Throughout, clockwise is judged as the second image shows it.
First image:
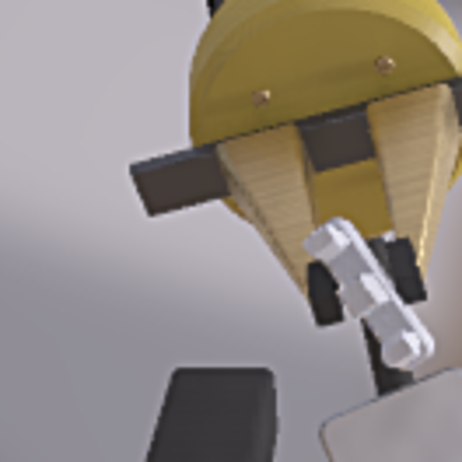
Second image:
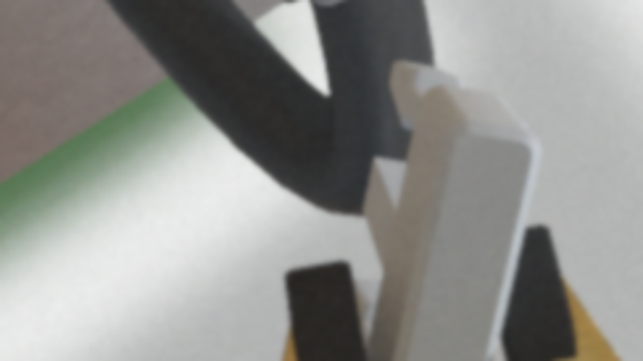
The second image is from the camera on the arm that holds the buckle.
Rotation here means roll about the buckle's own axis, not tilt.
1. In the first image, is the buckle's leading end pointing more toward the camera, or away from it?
Toward
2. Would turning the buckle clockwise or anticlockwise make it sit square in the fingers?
Anticlockwise
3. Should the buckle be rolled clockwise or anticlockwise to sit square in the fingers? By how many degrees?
21° anticlockwise
